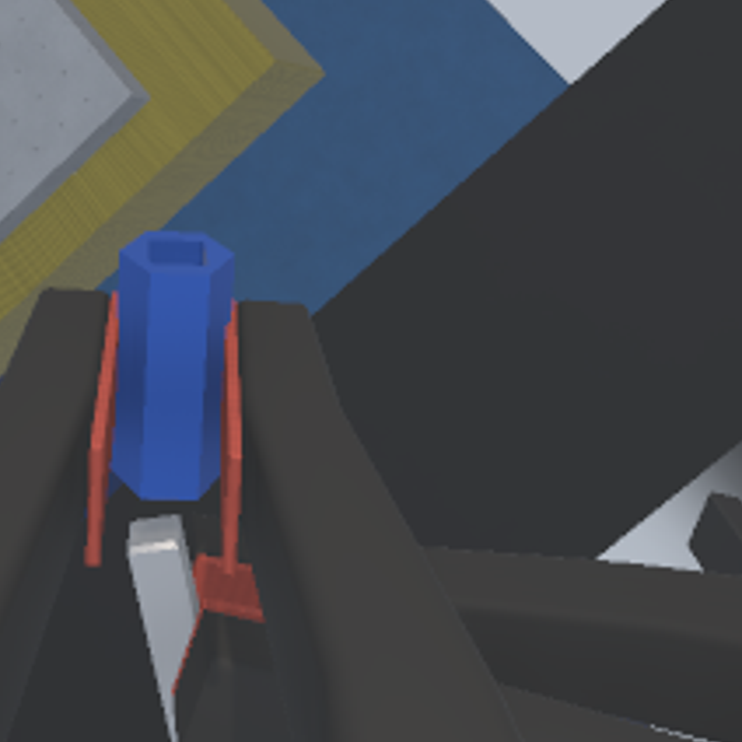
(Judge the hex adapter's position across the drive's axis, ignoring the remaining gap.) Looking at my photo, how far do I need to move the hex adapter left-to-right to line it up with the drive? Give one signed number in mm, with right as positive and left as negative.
-3.2 mm
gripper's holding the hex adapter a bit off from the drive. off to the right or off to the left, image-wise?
to the right
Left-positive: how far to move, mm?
3.2 mm
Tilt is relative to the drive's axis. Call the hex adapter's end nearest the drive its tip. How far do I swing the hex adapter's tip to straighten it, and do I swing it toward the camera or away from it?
2°, toward the camera
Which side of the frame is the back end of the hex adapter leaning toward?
Right
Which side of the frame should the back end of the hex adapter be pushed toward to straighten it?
Left
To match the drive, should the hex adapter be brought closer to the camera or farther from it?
Closer
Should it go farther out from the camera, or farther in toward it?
Farther in toward the camera, 1.4 mm.
